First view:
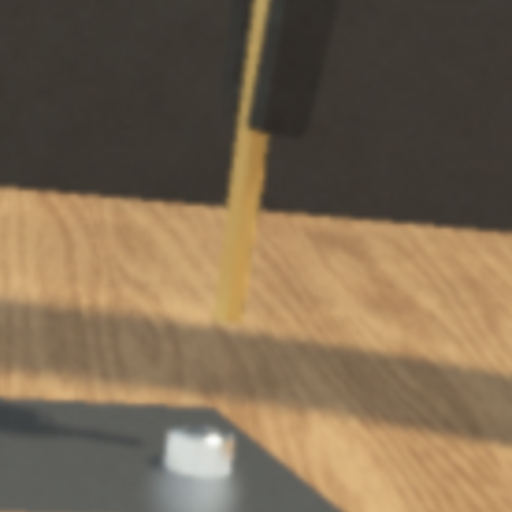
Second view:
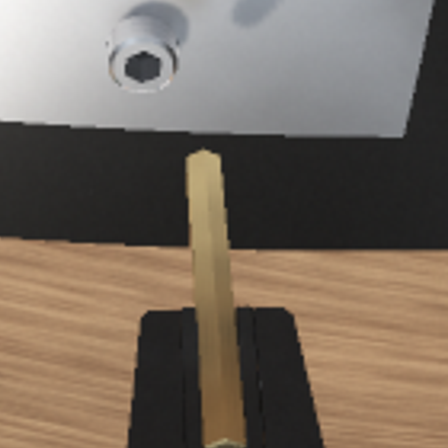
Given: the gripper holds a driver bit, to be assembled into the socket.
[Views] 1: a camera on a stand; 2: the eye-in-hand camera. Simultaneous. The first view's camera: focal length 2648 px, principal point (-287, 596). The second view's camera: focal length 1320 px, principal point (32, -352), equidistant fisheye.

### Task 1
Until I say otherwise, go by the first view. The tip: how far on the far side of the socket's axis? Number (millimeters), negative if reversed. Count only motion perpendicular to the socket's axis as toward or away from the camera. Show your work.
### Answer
The first view: tip at (227, 321), socket at (202, 430)
The second view: tip at (202, 162), socket at (143, 67)
Let g be the gap along the axis, d the offset away from the first view's camera, and s the offset to the right in the first view
s ≈ 1.0 mm
In the first view it looks 10.3 mm out along the axis: 0.97 g + 0.22 d = 10.3
In the second view it looks 4.6 mm across the axis (right is positive): 0.91 d - 0.42 s = 4.6
Solving: g = 9.4 mm, d = 5.5 mm
Answer: 5.5
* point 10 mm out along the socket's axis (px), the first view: (216, 323)
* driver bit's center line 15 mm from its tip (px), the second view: (212, 291)
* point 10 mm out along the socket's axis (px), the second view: (144, 138)
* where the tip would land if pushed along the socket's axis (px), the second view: (197, 95)
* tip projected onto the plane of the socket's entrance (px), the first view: (214, 418)
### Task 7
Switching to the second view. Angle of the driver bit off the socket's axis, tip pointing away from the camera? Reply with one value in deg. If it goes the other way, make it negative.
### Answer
0
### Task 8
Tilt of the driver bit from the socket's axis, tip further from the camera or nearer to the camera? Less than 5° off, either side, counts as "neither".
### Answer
neither
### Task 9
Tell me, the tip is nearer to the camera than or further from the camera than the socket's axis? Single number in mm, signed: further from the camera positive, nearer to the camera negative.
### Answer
3.4
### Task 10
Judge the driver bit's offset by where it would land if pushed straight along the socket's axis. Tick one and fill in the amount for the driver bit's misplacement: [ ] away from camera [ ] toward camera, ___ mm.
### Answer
Away from camera, 3.4 mm
